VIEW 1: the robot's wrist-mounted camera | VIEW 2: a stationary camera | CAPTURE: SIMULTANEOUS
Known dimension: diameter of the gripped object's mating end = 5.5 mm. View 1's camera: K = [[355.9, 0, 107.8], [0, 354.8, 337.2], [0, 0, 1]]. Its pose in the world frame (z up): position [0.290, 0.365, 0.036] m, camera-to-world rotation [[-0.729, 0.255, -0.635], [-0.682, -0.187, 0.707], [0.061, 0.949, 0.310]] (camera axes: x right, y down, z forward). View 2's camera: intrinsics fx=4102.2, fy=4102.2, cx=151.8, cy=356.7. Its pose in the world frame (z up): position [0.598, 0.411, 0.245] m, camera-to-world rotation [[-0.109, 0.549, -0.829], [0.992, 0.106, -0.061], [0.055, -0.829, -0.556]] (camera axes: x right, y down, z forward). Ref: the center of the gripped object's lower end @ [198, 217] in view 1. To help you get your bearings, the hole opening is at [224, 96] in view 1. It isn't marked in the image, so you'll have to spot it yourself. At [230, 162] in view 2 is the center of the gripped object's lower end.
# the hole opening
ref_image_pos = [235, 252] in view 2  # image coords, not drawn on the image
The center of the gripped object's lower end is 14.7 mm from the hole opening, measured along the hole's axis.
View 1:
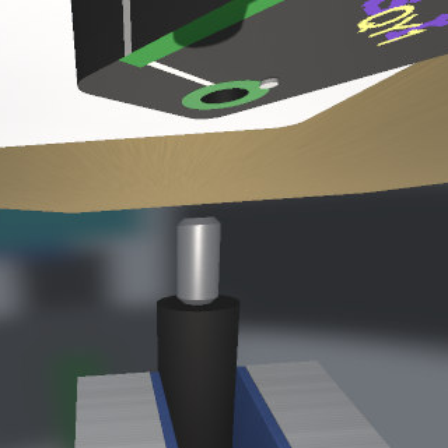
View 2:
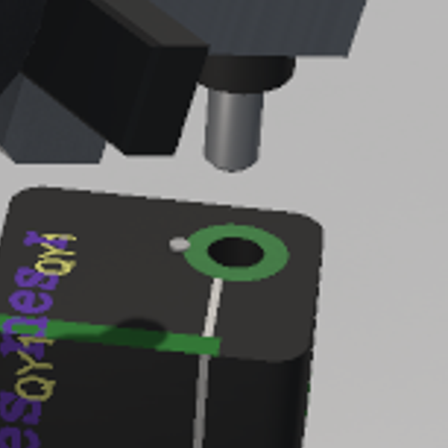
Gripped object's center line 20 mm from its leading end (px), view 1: [196, 362]
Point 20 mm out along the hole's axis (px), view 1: [218, 254]
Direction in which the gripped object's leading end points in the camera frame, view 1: [-0.06, -0.95, -0.31]
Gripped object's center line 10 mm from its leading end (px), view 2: [237, 74]
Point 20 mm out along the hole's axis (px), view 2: [249, 83]
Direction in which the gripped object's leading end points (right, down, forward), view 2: [-0.05, 0.83, 0.56]
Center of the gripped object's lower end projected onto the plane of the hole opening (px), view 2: [221, 286]
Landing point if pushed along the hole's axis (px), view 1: [200, 83]
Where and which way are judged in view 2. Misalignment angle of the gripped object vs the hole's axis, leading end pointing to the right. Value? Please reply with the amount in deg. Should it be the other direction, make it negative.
0
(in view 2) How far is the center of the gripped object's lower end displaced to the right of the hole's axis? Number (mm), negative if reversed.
-1.2
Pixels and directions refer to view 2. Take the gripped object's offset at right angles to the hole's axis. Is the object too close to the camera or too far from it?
Too close
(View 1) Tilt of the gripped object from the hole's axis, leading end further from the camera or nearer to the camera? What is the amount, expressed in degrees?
0°
